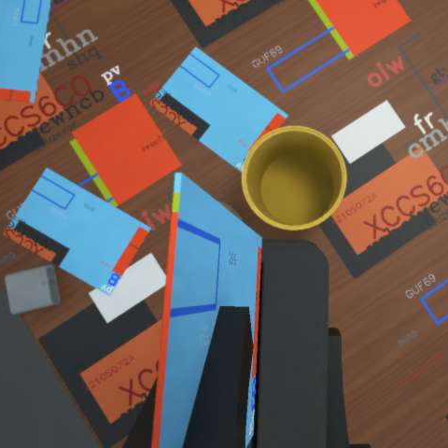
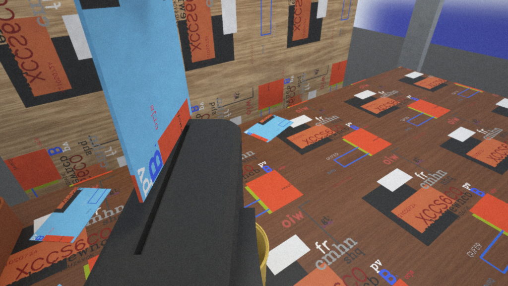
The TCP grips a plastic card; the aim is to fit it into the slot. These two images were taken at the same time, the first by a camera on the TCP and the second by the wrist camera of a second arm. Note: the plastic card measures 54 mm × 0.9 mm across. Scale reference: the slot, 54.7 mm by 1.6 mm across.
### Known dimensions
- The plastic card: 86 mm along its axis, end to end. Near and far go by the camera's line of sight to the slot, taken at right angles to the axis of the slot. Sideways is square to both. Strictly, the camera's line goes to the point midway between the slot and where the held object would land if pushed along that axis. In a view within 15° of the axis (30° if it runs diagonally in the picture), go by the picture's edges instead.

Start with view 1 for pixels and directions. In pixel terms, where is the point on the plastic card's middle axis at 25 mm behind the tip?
(241, 340)
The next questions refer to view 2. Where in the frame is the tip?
(173, 146)
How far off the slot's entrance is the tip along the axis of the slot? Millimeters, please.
3.4 mm
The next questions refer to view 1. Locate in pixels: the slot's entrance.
(256, 357)
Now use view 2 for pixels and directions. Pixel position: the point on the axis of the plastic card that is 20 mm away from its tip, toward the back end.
(159, 85)
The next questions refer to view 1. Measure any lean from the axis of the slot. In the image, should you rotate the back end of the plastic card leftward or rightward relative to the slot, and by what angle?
Rightward, 3°
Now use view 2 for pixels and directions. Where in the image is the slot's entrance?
(168, 170)
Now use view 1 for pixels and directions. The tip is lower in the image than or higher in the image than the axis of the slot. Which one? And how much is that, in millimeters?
Higher, 8.0 mm
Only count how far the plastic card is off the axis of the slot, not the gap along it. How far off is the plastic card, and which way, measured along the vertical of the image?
8.0 mm toward the top
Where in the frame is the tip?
(256, 332)
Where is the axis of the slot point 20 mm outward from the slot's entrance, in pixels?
(249, 377)
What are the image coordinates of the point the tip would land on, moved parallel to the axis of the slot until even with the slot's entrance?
(257, 329)
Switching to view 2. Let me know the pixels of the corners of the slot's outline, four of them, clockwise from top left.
(184, 125), (189, 125), (141, 249), (134, 249)
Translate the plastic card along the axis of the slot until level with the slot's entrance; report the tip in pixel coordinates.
(174, 154)
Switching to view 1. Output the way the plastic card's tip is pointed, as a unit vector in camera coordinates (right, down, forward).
[-0.02, 0.22, 0.97]
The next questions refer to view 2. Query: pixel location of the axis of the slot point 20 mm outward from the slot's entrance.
(155, 112)
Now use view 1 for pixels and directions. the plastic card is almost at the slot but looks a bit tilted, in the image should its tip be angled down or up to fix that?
its tip should be angled up.
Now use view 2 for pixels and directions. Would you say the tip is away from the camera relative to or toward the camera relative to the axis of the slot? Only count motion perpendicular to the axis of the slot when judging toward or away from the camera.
Away
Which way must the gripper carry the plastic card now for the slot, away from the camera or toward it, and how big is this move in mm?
Toward the camera, 7.5 mm.
